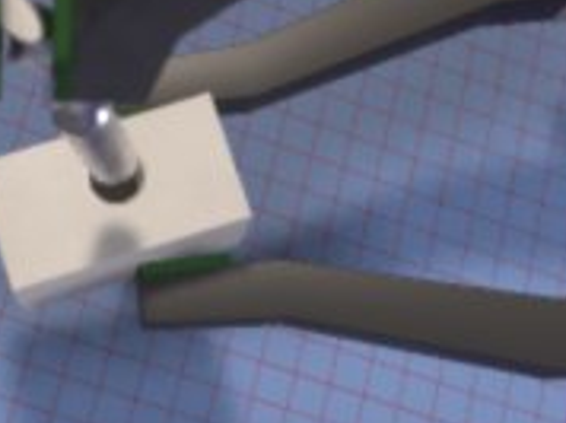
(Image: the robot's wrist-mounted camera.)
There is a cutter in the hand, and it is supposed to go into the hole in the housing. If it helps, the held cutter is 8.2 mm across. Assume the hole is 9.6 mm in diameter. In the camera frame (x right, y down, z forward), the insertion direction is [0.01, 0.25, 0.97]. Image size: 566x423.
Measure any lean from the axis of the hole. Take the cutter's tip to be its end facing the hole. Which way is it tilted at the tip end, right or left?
right

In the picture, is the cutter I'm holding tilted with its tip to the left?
No

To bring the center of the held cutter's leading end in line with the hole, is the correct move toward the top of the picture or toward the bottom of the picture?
Up

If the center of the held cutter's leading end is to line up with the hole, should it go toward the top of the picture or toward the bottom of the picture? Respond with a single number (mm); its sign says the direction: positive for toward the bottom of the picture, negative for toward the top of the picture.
-1.8
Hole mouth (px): (115, 176)
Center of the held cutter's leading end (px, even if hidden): (113, 160)
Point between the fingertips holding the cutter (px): (27, 49)
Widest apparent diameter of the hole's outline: 55 px
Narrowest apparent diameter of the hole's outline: 53 px
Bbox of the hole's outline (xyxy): [88, 149, 142, 203]
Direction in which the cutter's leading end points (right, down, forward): [0.15, 0.26, 0.95]

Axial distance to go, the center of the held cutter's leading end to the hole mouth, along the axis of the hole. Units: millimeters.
Can't tell exactly from nearly end-on: about 6 to 33 mm. A look from the side would settle it.
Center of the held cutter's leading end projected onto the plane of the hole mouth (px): (114, 186)
